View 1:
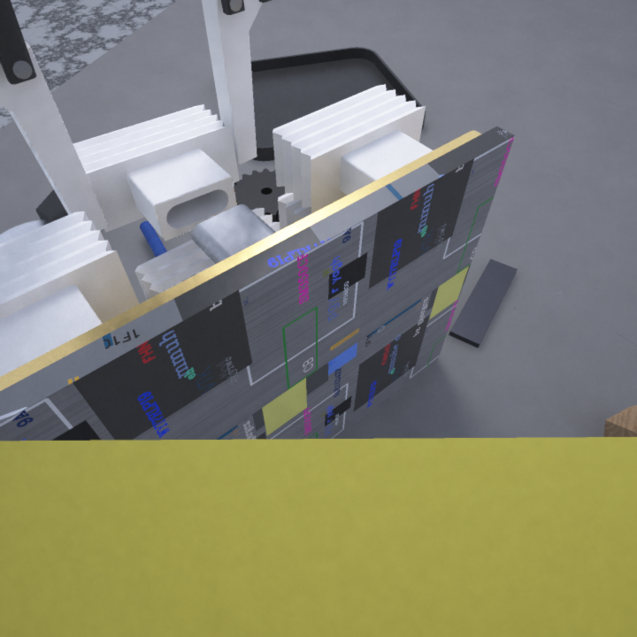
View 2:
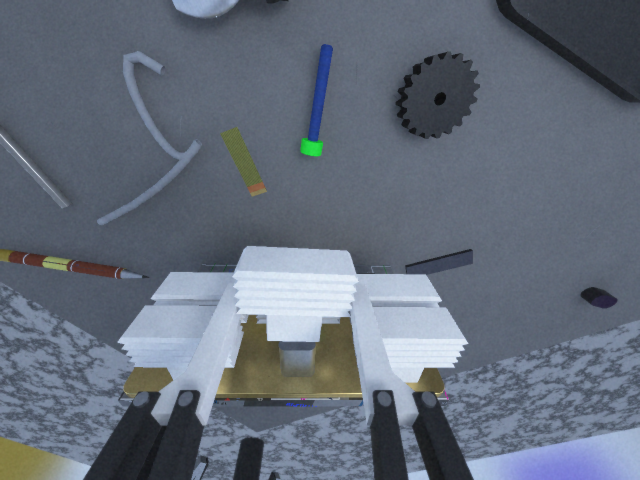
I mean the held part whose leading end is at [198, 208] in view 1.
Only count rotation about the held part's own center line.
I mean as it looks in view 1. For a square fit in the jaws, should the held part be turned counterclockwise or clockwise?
Counterclockwise

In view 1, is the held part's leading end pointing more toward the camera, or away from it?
Toward

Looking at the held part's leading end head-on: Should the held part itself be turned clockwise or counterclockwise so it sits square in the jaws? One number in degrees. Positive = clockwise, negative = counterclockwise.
-2
